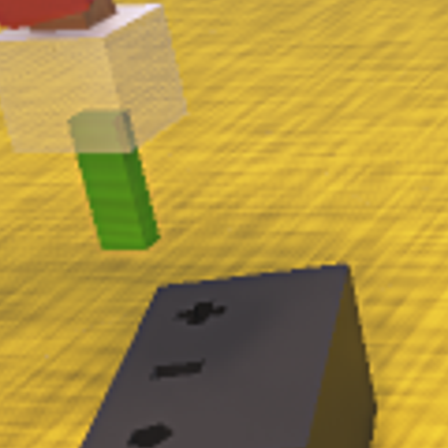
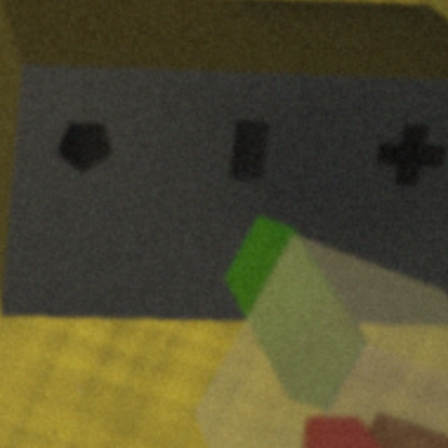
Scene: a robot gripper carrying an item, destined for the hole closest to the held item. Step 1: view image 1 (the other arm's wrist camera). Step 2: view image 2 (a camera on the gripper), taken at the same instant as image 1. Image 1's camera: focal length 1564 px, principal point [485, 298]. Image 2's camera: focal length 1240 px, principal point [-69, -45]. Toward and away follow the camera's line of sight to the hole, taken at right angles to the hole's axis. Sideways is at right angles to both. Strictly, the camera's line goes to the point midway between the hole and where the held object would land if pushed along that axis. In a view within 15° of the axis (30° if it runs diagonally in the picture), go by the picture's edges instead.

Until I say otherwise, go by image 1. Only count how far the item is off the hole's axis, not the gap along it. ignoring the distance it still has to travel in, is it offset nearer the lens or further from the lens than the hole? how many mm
nearer the lens, 6.9 mm
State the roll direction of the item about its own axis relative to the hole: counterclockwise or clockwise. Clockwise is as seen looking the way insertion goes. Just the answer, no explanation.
Clockwise
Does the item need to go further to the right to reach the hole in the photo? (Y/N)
Y
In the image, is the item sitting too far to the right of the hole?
No
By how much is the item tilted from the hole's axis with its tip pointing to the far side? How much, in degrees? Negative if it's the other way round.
0
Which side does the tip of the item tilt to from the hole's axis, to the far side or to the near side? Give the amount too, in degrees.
0°
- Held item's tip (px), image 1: [131, 244]
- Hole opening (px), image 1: [177, 370]
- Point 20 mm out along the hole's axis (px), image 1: [151, 266]
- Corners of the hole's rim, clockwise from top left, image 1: [155, 366], [204, 360], [199, 373], [149, 379]
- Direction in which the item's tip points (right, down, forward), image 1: [0.14, 0.90, 0.42]
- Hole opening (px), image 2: [249, 150]
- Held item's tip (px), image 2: [257, 251]
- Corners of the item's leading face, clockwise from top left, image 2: [258, 215], [290, 227], [257, 286], [225, 275]
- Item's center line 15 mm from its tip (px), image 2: [302, 326]
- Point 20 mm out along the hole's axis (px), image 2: [298, 223]
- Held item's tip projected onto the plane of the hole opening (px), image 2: [197, 148]
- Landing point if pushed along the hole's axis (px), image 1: [168, 390]
